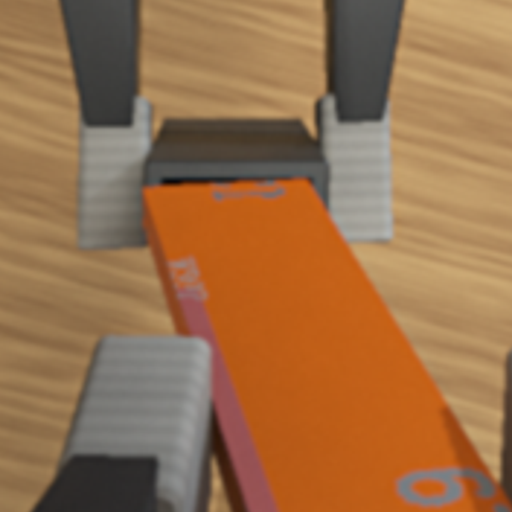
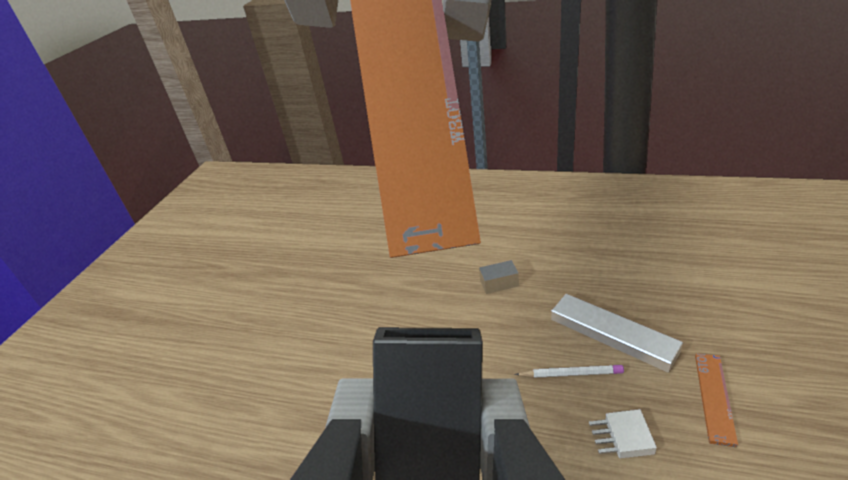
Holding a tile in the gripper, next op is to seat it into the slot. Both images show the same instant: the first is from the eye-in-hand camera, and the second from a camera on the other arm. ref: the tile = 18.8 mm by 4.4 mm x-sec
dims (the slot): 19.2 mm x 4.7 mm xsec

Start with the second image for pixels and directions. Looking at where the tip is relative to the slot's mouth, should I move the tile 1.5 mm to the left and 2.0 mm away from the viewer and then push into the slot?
No. Tilt the tile's tail end 9.2° to the right and 13.0° toward the viewer, pivoting on its tip. Then make that move, and push it straight in.
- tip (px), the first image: (225,201)
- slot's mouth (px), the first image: (236,195)
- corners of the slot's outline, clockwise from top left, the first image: (160,177), (313,176), (312,214), (160,215)
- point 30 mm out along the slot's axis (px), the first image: (240,233)
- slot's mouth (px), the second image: (428,334)
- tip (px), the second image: (435,250)
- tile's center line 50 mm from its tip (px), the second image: (398,17)
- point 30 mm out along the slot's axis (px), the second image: (428,196)
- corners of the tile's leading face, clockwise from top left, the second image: (389,257), (481,243), (479,244), (391,258)
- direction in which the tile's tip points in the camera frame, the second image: [0.16, 0.99, -0.04]
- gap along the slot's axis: 18.9 mm
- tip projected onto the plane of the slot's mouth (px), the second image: (435,337)
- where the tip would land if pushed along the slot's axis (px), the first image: (224,180)
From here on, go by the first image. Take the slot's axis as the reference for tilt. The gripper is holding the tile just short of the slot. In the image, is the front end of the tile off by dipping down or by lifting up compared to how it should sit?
up
